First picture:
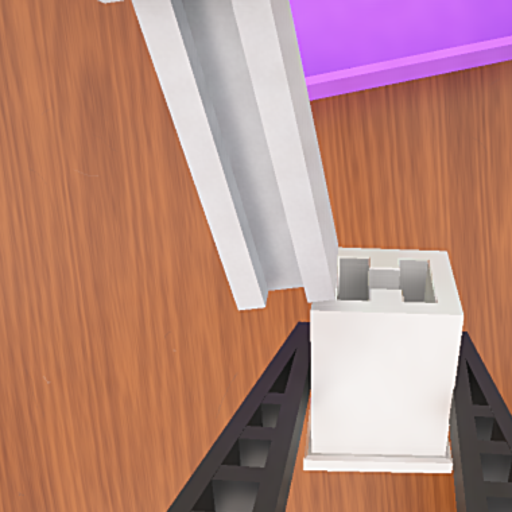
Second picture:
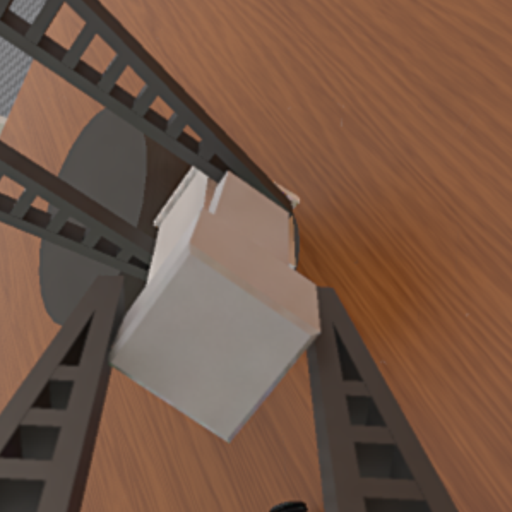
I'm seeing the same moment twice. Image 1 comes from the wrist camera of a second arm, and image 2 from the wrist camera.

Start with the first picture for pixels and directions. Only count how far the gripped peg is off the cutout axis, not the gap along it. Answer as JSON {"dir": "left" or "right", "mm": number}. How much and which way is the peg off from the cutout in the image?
{"dir": "left", "mm": 18}
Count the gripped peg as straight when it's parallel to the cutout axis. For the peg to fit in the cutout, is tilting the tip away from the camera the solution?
No
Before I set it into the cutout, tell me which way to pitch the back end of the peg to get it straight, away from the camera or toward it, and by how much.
Away from the camera by 8.7°
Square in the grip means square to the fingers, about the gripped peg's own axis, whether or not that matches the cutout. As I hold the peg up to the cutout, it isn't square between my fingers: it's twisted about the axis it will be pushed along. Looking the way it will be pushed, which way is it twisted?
Clockwise
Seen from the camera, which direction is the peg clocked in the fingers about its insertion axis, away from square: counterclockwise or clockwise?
clockwise
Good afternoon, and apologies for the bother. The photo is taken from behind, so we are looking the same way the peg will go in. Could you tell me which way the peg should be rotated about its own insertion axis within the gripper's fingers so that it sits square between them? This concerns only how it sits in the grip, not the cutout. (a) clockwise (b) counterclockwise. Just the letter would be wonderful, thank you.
b
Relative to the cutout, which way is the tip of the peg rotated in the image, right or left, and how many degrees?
Right, 10.5 degrees
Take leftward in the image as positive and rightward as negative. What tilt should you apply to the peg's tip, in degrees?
10.5°
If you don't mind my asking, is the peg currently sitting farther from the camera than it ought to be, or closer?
closer
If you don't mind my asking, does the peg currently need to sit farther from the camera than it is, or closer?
farther
